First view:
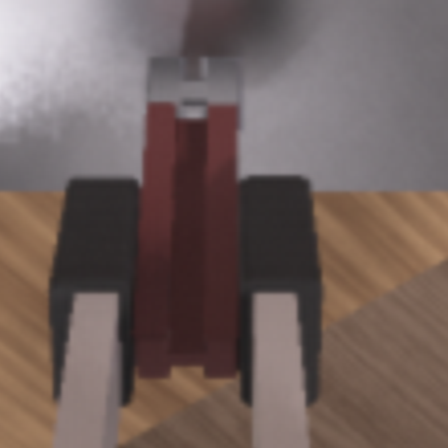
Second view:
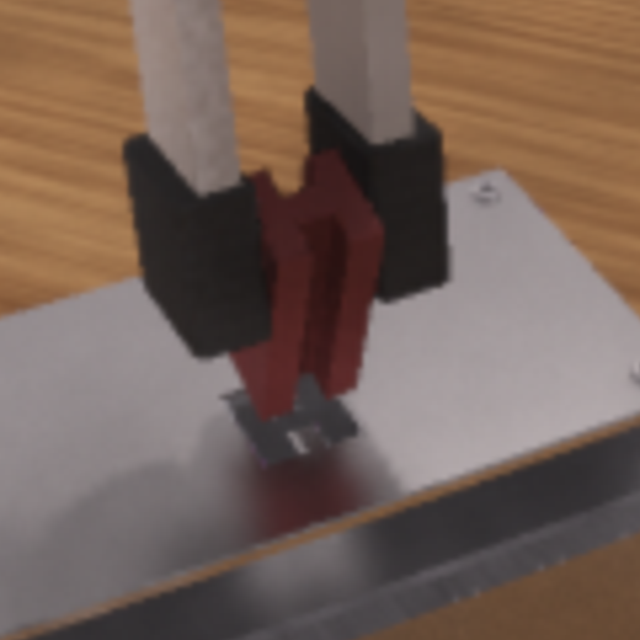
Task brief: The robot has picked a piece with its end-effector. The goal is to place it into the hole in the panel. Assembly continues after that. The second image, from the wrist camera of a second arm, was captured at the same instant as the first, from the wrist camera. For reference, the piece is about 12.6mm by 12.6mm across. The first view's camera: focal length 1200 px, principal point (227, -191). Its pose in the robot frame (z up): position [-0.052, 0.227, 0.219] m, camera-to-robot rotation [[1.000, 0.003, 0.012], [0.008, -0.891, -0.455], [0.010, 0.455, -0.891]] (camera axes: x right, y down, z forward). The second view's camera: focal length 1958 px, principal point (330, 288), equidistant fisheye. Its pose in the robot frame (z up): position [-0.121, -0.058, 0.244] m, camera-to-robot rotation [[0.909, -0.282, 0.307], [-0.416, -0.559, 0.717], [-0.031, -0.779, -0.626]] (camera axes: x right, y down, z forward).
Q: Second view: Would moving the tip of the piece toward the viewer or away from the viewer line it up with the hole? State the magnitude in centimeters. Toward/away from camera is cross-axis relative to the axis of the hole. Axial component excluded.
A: Toward, 0.1 cm

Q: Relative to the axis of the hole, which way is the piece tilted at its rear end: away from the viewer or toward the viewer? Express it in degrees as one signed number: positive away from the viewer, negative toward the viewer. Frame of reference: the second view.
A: -16.1

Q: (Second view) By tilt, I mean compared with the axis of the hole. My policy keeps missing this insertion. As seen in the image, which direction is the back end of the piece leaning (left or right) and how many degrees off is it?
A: Right, 5.7 degrees

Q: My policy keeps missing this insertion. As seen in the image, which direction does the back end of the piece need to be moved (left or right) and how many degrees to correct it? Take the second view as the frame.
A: Left, 5.7 degrees
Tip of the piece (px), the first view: (192, 125)
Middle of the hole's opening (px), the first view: (193, 96)
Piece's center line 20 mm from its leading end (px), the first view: (189, 261)
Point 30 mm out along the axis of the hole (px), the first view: (189, 255)
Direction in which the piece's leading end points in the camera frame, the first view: [0.00, -0.70, 0.72]
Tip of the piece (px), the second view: (288, 366)
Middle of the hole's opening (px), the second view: (293, 413)
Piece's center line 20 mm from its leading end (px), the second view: (300, 270)
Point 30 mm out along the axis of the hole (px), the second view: (282, 219)
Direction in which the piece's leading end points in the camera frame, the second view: [-0.08, 0.58, 0.81]
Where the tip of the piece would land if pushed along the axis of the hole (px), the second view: (291, 409)
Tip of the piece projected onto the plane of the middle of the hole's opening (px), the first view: (193, 91)

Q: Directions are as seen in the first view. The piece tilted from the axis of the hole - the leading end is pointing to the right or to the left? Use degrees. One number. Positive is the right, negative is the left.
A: 0.1

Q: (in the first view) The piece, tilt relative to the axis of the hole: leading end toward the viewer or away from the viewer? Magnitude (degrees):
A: Toward, 17.0 degrees

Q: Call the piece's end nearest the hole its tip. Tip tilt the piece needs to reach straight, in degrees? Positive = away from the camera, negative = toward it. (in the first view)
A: +17.0°
